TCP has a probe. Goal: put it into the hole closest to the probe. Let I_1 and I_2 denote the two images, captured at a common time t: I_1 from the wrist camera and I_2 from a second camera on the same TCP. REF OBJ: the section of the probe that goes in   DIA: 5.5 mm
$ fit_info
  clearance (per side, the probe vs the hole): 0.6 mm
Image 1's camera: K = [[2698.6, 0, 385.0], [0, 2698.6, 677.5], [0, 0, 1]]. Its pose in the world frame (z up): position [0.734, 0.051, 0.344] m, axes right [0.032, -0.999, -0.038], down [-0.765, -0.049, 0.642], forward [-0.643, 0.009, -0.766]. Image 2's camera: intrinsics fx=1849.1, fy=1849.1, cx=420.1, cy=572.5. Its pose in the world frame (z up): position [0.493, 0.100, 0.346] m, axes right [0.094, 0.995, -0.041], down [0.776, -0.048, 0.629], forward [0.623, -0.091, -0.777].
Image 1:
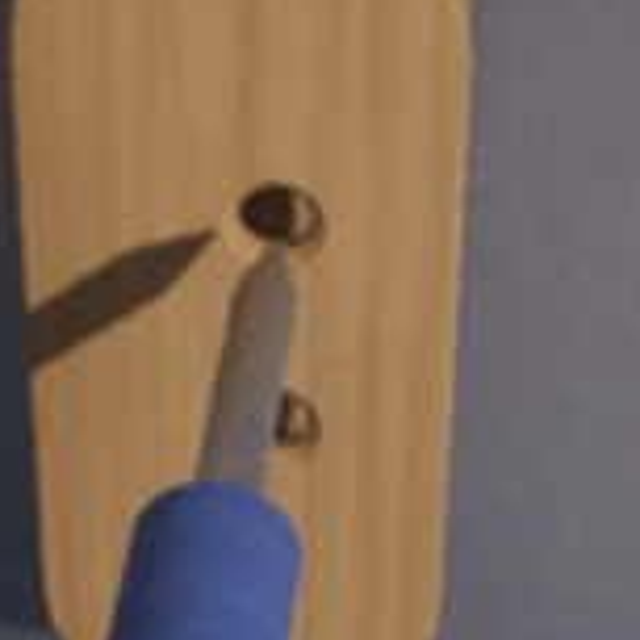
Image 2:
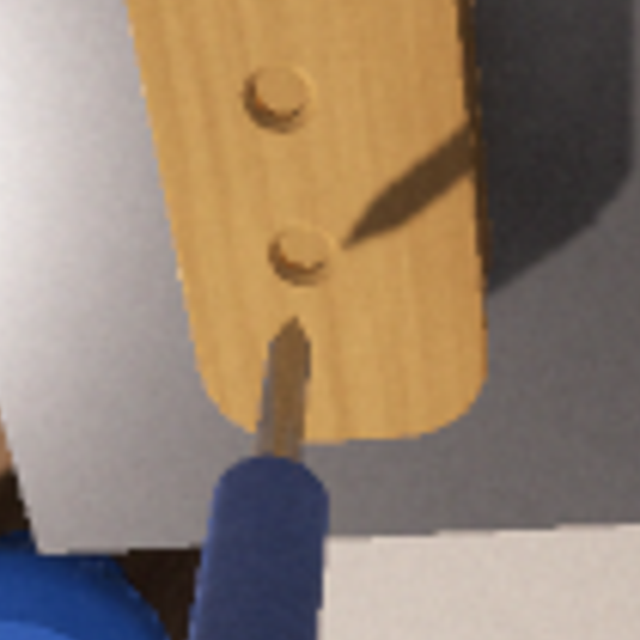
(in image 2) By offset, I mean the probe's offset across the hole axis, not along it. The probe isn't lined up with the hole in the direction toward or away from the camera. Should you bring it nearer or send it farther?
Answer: Nearer
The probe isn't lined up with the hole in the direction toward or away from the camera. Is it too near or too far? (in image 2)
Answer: Too far
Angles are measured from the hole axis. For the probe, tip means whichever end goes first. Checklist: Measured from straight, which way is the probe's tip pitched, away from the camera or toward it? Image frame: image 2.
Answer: The tip is pitched 2° away from the camera.
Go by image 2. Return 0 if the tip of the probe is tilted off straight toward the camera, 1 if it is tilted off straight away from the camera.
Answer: 1
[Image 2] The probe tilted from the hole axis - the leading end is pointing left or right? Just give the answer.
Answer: Left
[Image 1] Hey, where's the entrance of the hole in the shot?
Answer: (273, 226)
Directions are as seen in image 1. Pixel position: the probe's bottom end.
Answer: (276, 244)
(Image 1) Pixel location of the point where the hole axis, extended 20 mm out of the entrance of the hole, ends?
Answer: (256, 349)
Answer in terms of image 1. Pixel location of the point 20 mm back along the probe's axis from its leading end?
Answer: (249, 379)
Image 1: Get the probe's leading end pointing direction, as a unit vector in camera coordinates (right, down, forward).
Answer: [0.08, -0.66, 0.74]
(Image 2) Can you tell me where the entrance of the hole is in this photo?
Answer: (303, 255)
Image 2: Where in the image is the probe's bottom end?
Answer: (294, 317)
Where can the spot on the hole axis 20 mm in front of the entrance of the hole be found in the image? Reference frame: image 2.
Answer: (289, 336)
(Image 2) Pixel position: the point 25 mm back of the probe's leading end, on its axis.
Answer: (281, 422)
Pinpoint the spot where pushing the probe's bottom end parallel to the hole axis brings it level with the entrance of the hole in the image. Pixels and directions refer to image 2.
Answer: (300, 281)
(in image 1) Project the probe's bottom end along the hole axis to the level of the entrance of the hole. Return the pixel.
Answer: (283, 190)
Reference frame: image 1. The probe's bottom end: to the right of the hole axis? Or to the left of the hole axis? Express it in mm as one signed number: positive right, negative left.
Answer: 0
